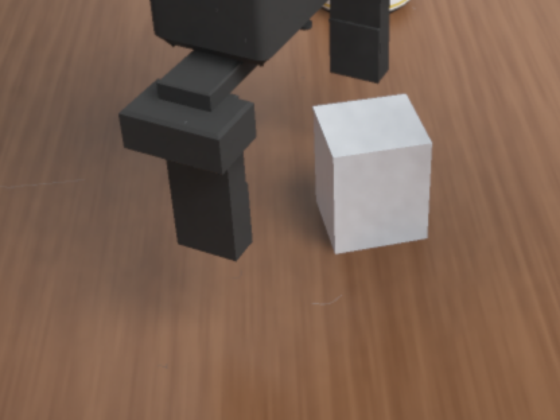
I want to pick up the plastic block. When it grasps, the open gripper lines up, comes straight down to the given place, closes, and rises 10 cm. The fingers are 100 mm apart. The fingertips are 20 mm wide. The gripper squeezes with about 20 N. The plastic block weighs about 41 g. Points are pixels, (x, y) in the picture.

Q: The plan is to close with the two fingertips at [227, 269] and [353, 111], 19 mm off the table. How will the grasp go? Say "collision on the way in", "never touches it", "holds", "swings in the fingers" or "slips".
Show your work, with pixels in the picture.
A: Way in: clear.
The fingers overlap it by 24 mm from their tips.
They meet a corner or a slope.
That's too steep for friction to hold.
Answer: slips
